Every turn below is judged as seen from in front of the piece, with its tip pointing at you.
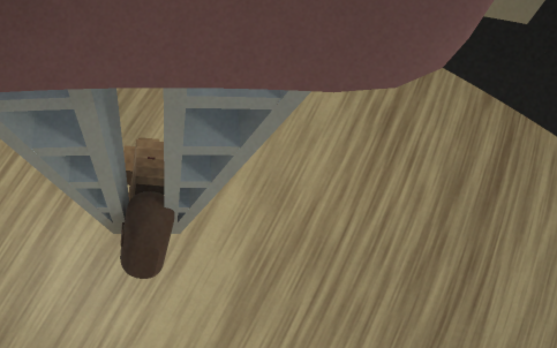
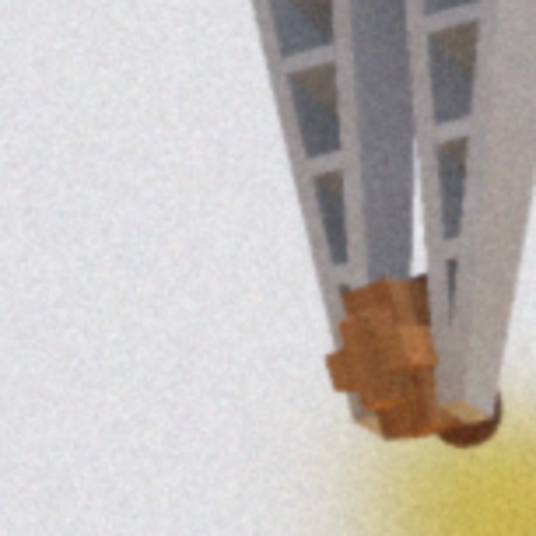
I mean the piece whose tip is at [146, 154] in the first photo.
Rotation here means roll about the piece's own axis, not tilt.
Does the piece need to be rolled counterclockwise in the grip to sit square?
No

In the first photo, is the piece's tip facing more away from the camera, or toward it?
Away

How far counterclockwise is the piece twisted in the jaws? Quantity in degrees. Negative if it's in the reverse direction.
8.3
